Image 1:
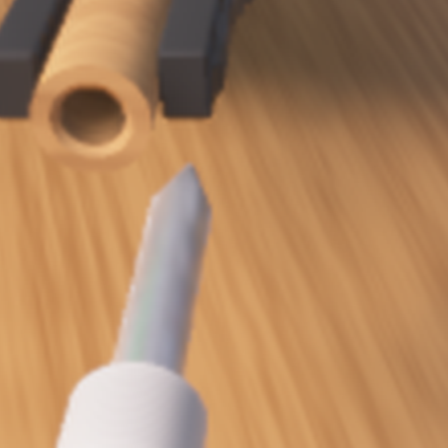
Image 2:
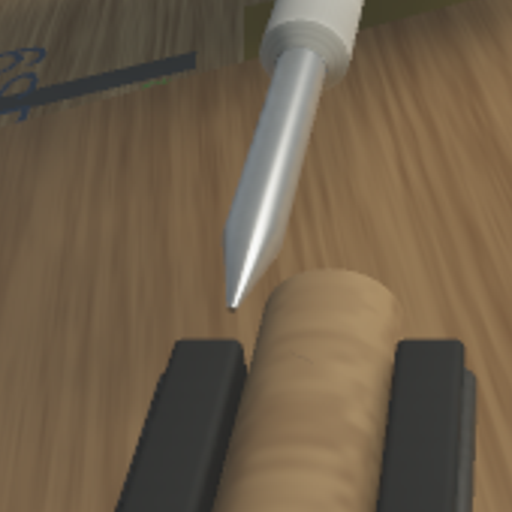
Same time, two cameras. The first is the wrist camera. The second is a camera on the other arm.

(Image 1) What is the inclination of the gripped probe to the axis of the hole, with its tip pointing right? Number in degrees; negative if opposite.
0
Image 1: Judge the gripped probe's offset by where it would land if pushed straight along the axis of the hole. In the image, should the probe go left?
Yes
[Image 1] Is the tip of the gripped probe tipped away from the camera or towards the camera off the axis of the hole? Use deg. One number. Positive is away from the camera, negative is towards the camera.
0
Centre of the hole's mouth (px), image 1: [91, 120]
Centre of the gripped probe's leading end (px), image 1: [190, 167]
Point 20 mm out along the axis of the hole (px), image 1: [51, 238]
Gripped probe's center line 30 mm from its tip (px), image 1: [148, 370]
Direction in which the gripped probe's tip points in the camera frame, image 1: [0.02, -0.52, 0.85]
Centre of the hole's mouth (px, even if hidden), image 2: [334, 320]
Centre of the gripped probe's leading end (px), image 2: [232, 309]
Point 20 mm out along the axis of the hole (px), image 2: [365, 152]
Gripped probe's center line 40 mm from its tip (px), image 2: [311, 34]
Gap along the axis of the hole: 4 mm
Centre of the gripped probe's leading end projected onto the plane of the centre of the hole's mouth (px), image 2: [222, 345]
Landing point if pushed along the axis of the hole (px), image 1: [194, 147]
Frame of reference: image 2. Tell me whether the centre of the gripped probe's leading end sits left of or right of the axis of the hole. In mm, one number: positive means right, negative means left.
-8
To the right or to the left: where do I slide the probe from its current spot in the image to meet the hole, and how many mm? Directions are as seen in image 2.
To the right, 8 mm
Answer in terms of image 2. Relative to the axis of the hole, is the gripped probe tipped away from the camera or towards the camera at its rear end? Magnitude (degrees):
0 deg
